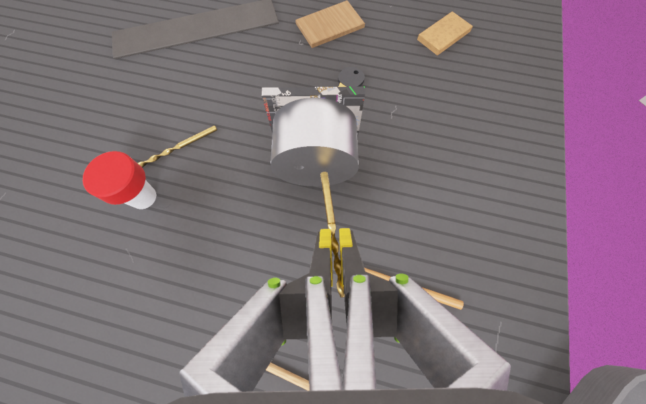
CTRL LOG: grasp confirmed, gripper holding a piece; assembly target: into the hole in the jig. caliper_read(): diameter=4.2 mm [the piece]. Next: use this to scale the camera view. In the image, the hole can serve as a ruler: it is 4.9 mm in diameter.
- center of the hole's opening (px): (299, 167)
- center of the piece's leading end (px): (323, 173)
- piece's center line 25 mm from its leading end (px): (330, 214)
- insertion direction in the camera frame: [0.00, -0.93, 0.36]
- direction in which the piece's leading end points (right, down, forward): [-0.13, -0.92, 0.36]
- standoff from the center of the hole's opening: 2.6 mm
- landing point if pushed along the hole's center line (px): (323, 168)

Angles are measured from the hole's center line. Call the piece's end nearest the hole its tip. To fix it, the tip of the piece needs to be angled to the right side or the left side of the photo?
It needs to be angled to the right side.

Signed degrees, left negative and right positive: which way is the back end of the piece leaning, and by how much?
+7°

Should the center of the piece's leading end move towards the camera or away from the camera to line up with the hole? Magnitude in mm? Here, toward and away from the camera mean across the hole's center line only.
1.4 mm towards

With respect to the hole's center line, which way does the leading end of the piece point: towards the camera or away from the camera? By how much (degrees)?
1° away
